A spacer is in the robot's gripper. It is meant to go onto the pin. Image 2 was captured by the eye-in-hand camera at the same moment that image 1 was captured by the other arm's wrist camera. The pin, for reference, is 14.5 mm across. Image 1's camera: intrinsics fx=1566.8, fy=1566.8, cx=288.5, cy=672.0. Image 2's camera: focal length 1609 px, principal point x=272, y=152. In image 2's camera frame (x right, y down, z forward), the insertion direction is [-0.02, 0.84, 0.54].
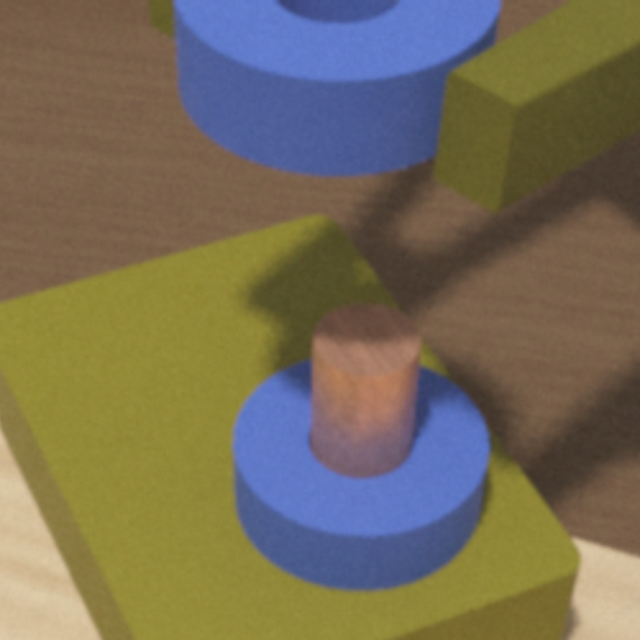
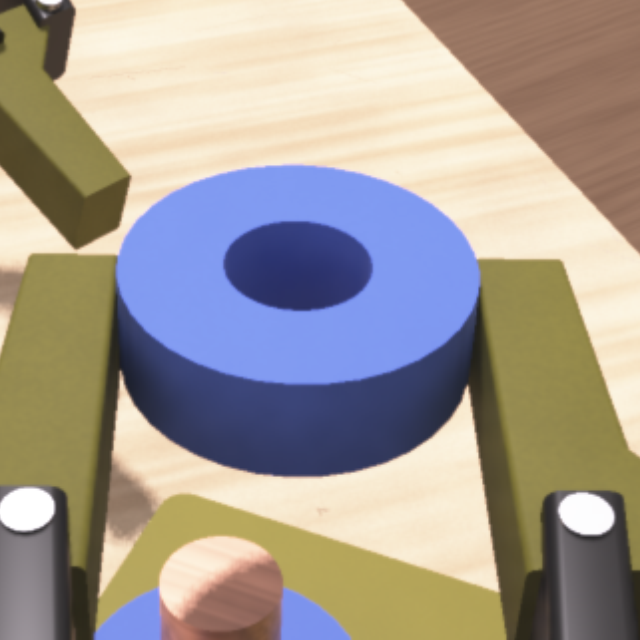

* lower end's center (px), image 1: x=333, y=82
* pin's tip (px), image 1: x=367, y=338
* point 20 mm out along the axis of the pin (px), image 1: x=374, y=215
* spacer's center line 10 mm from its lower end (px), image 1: x=336, y=3
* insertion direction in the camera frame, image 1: [-0.01, 0.59, 0.80]
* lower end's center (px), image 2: x=294, y=355
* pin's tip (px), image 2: x=221, y=582
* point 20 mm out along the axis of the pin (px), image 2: x=222, y=456
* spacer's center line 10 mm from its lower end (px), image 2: x=297, y=280
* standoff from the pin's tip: 34.8 mm
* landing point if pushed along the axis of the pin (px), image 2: x=286, y=584
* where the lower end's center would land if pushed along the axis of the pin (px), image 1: x=326, y=312
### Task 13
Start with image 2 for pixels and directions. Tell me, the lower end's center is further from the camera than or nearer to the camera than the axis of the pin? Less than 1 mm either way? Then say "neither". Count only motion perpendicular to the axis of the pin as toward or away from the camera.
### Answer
neither
